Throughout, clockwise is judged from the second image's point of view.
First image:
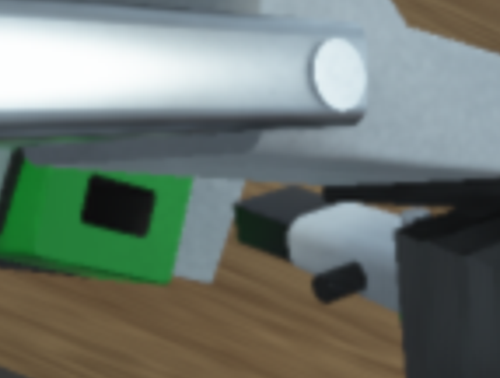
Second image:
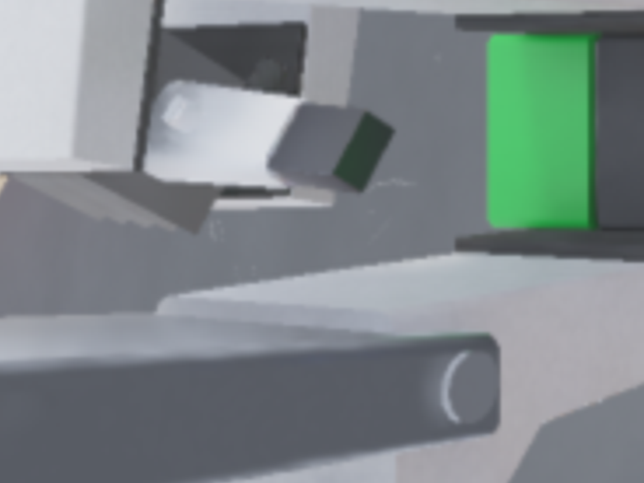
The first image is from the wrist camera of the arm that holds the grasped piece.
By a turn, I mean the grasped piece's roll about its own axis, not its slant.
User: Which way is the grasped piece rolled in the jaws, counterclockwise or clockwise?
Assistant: Clockwise
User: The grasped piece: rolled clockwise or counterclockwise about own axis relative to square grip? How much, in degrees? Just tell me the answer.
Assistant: 18° clockwise
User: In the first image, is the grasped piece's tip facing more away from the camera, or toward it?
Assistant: Away
